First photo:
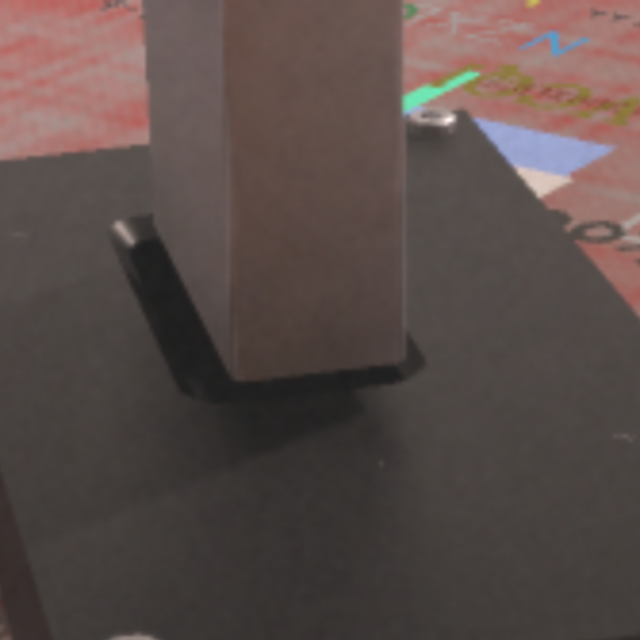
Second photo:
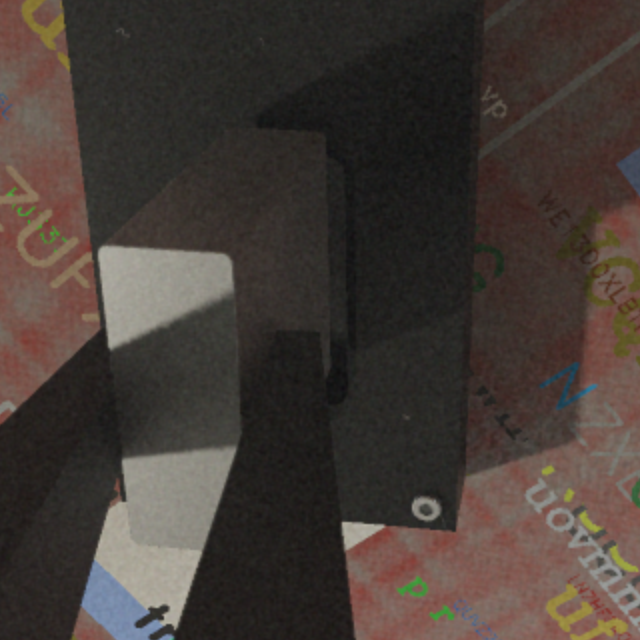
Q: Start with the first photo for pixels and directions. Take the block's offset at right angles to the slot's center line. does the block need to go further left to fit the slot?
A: yes
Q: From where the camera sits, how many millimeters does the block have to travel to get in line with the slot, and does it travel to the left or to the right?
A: 1 mm, to the left
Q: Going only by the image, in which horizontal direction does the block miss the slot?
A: Rightward
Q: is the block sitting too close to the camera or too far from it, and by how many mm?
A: too close to the camera, 8 mm
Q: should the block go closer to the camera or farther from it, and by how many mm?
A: farther from the camera, 8 mm
